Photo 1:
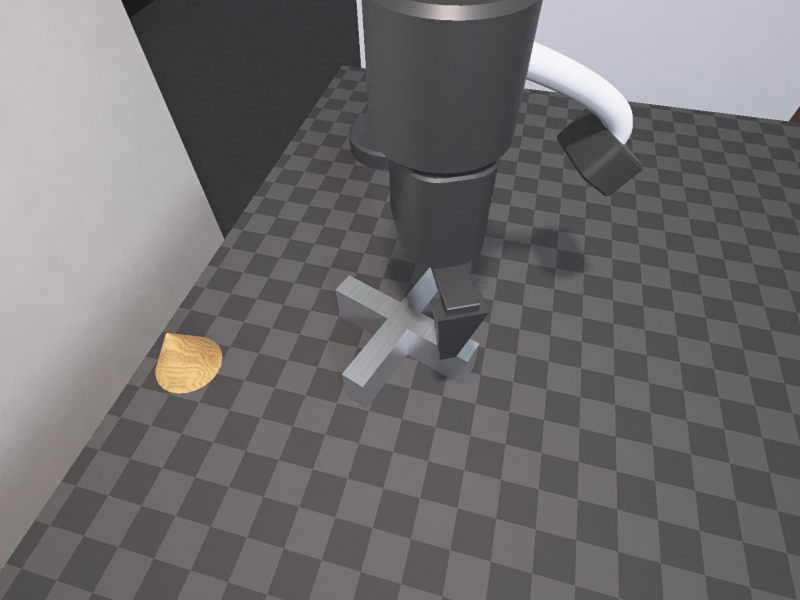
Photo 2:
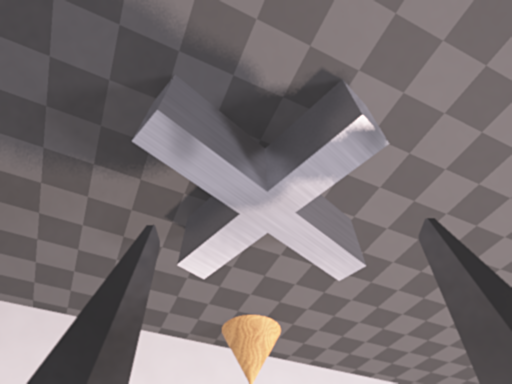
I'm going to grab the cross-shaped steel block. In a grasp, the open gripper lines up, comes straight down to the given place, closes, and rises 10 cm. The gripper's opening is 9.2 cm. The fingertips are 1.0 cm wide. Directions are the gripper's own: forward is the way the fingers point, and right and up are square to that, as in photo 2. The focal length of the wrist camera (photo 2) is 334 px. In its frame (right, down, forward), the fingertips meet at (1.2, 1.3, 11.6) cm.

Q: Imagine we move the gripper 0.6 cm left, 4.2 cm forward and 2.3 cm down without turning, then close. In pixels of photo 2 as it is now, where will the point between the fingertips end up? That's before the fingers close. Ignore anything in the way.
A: (267, 201)

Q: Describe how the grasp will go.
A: It's held firmly, and lifts cleanly.

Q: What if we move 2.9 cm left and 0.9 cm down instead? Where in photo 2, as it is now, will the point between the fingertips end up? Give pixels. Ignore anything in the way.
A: (209, 249)

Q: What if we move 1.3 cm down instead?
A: (287, 255)

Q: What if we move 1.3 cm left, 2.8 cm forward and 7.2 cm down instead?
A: (255, 286)

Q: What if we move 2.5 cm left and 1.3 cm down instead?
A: (219, 256)
